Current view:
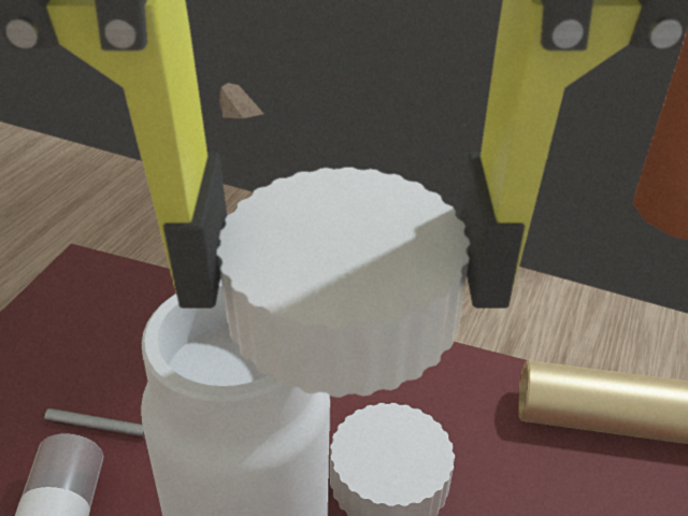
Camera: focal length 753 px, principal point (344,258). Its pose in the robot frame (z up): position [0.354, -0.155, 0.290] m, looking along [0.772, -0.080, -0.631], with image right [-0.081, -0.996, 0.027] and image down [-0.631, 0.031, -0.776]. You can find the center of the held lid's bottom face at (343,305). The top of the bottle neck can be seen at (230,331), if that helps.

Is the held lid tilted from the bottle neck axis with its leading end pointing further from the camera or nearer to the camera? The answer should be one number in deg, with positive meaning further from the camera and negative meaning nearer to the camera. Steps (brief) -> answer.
Leading end at (343,305)
20 mm back along its center line: (343,238)
If it were straight, that would be at (345,236)
The difference has a component of 1.6 px nearer to the camera
At about 2.87 px/mm, that's 1.6 / 2.87 = 0.6 mm
Its tail end leans asin(0.6 / 20) = 2° that way, so its leading end points further from the camera
Answer: 2
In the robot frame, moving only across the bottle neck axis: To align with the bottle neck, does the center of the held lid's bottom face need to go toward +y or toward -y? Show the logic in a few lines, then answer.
Move to the right ≈ -28.5 mm, along [0.01, -1.00, 0.00]
Move further from the camera ≈ 21.7 mm, along [1.00, 0.01, 0.00]
y: -28.5 × -1.0 + 21.7 × 0.01 = 28.7 mm
Answer: +y
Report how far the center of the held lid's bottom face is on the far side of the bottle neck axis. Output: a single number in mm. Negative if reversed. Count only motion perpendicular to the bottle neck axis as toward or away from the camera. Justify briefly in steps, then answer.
Leading end at (343,305), bottle neck at (230,331)
Gap along the axis ≈ 28.3 mm
Pushed straight on, it lands at (340,386)
Its miss has a component of 60.2 px nearer to the camera
Scale that way ≈ 2.77 px/mm
Offset = 60.2 / 2.77 = 21.7 mm
Answer: -21.7
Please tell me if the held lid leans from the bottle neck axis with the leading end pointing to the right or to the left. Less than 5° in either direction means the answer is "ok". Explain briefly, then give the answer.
Leading end at (343,305)
20 mm back along its center line: (343,238)
If it were straight, that would be at (345,236)
The difference has a component of 2.7 px to the left
At about 4.65 px/mm, that's 2.7 / 4.65 = 0.6 mm
Its tail end leans asin(0.6 / 20) = 2° that way, so its leading end points to the right
Answer: ok
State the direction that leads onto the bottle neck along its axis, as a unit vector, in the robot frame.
[0.00, 0.00, -1.00]
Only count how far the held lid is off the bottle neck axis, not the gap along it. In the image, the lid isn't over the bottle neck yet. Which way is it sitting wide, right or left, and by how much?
Right, 28.5 mm
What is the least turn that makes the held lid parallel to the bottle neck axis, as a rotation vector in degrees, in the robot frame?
[2, 2, 0]
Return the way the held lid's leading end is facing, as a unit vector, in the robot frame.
[0.03, -0.03, -1.00]
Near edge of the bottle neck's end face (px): (227,395)
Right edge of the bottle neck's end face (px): (313,328)
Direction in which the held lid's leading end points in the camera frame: [0.00, 0.76, 0.65]
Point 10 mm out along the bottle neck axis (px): (227,304)
